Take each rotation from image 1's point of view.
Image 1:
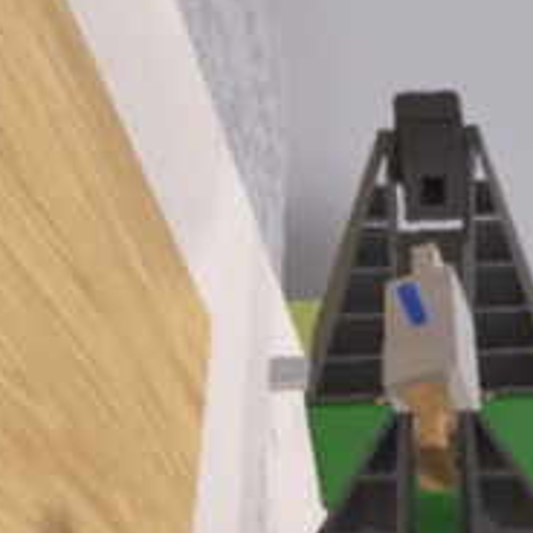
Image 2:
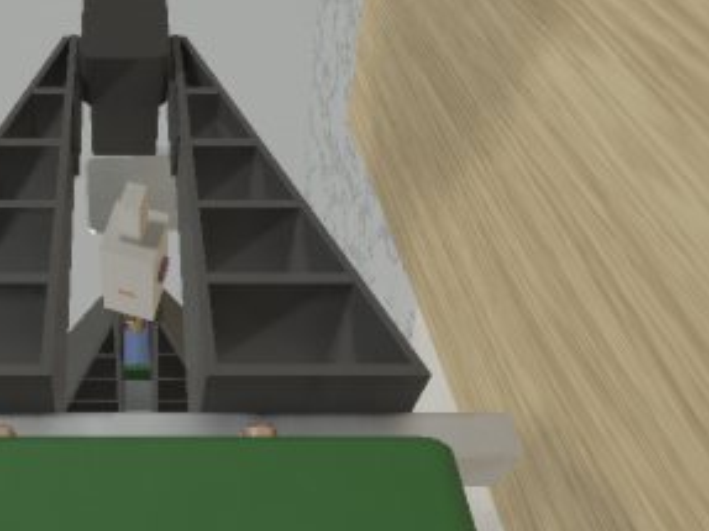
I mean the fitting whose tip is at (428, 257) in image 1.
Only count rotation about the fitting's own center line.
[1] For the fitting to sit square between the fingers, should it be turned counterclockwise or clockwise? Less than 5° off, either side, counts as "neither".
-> clockwise
